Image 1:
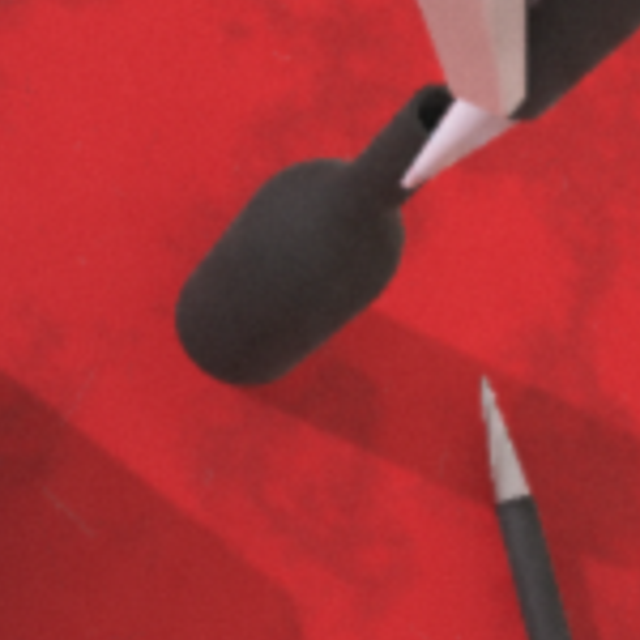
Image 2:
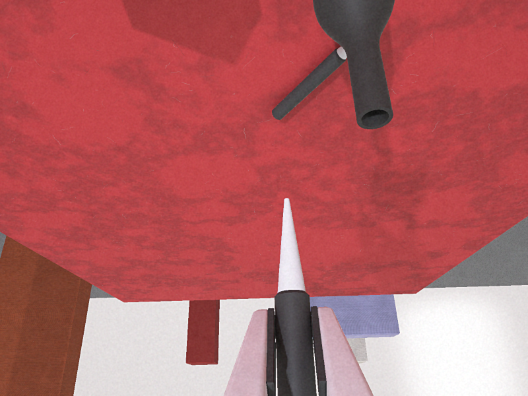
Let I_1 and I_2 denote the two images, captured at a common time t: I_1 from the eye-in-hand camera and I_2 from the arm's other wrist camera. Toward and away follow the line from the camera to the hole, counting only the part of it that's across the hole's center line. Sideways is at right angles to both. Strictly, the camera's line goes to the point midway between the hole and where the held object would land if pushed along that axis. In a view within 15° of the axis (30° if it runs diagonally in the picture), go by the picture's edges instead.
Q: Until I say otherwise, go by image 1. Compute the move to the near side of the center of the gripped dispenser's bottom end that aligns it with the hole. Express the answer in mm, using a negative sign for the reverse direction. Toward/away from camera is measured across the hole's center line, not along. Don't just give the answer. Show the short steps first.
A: Image 1: tip at x=409, y=182, hole at x=444, y=115
Image 2: tip at x=286, y=199, hole at x=374, y=118
Let g be the gap along the axis, d the offset away from image 1's camera, and s the offset downward in image 1
s ≈ 3.3 mm
In image 1 it looks -9.2 mm out along the axis: 0.57 g + 0.82 d - 0.01 s = -9.2
In image 2 it looks 18.0 mm out along the axis: 0.81 g + 0.19 d + 0.56 s = 18.0
Solving: g = 27.0 mm, d = -29.9 mm
Final answer: -29.9
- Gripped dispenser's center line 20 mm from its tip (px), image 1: x=475, y=119
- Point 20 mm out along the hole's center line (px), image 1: x=499, y=59
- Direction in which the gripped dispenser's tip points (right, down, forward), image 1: [-0.48, 0.40, 0.78]
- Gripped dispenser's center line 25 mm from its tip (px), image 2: x=290, y=278
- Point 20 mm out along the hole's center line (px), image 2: x=384, y=170
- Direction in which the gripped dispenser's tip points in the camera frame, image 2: [-0.02, -0.91, 0.42]
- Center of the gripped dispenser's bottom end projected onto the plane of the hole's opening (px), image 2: x=282, y=127
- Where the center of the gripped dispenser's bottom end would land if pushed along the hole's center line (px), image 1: x=337, y=252

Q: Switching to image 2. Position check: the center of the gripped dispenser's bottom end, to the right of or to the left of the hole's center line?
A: Left

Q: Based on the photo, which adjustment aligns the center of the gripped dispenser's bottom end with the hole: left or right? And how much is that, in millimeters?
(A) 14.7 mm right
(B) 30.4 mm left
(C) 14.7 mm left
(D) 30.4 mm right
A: D
